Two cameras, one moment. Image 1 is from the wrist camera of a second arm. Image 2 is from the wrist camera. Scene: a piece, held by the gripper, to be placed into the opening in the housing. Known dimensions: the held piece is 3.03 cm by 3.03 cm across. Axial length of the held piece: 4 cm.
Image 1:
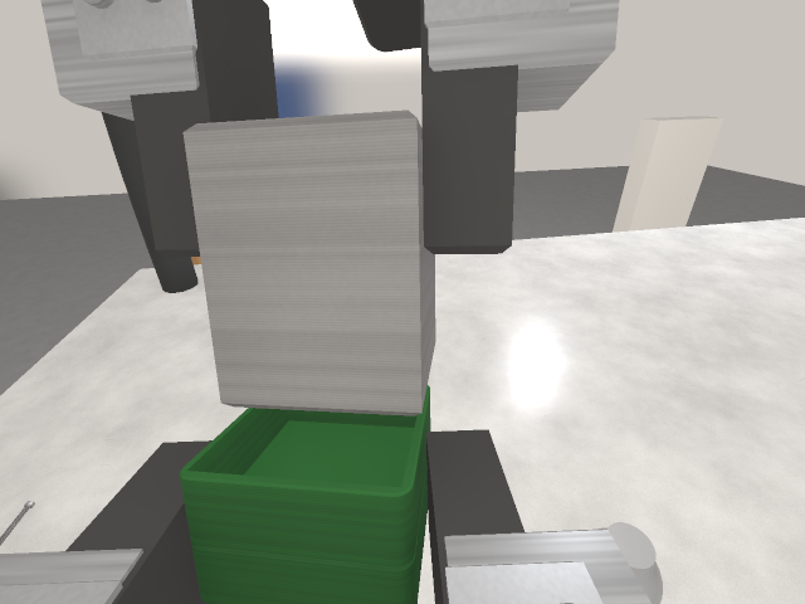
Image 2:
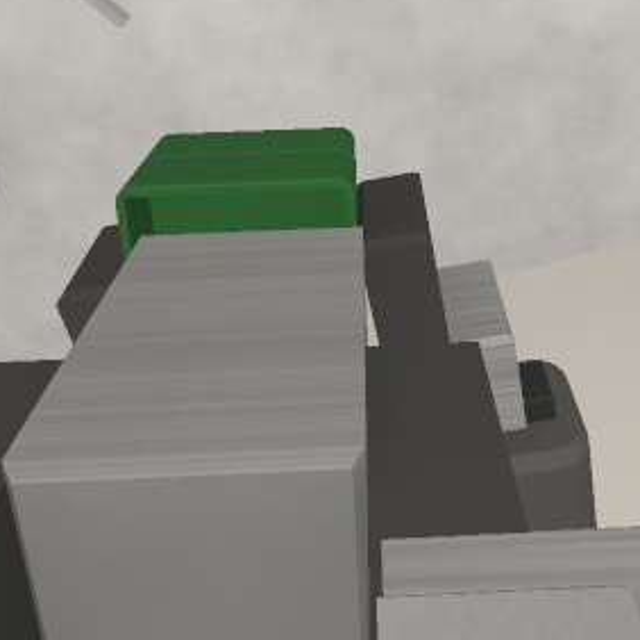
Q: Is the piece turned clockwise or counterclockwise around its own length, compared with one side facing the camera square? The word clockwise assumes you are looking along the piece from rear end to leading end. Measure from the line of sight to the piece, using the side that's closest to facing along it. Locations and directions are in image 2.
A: Counterclockwise
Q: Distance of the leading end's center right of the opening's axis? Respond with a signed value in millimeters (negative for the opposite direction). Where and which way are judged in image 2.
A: 3.9
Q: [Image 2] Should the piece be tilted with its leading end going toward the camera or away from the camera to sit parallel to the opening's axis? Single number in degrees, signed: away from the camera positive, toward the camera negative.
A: 0
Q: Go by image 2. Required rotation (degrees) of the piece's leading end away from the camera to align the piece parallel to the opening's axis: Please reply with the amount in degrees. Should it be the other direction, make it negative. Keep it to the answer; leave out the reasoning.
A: 0
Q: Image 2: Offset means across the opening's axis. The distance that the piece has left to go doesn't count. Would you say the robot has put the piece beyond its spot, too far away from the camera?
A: No
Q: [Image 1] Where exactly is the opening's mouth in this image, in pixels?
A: [328, 419]
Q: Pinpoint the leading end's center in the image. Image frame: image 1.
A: [348, 373]
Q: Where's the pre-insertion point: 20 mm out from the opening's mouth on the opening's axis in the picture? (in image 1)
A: [320, 316]
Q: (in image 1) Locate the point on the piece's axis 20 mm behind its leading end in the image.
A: [341, 264]
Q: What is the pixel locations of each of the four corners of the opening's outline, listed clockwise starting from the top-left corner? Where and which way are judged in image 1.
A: [186, 470], [284, 378], [423, 384], [401, 487]
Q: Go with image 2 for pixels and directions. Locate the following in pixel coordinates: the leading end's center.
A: [262, 321]
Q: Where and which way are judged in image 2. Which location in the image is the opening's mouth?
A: [243, 289]
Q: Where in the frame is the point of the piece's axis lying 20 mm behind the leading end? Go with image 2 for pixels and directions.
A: [239, 426]
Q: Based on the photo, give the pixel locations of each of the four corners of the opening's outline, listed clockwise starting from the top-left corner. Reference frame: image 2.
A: [123, 197], [343, 188], [352, 373], [150, 382]
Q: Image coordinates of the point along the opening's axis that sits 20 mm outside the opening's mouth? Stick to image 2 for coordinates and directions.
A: [218, 377]
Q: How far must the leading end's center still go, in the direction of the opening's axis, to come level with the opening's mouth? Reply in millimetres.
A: 9.3 mm
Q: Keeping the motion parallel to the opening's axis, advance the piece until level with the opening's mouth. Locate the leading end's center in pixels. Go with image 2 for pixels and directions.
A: [270, 285]
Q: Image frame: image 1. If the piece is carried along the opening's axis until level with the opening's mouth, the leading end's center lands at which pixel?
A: [350, 418]
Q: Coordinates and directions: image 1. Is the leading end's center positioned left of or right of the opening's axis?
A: Right
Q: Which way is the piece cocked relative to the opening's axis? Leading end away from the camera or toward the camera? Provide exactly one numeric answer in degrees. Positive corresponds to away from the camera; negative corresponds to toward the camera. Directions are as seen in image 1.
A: 0
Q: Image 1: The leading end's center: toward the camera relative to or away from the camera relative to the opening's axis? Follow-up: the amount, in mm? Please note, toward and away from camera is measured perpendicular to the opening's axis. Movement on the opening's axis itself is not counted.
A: Toward, 0.9 mm
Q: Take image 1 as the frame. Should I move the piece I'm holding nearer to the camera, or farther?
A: I should move it farther.
